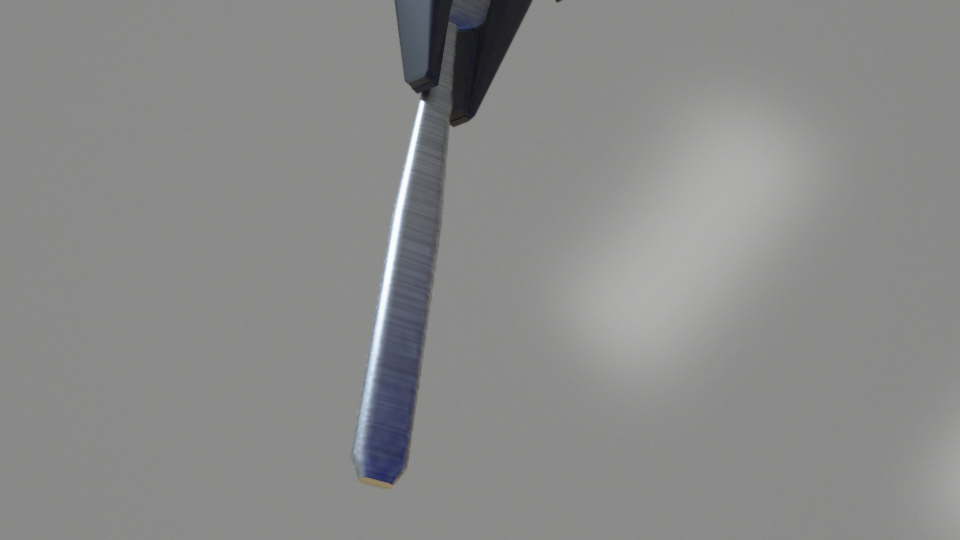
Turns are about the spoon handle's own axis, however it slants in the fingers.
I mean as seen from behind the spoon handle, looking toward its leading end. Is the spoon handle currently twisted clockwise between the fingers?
yes
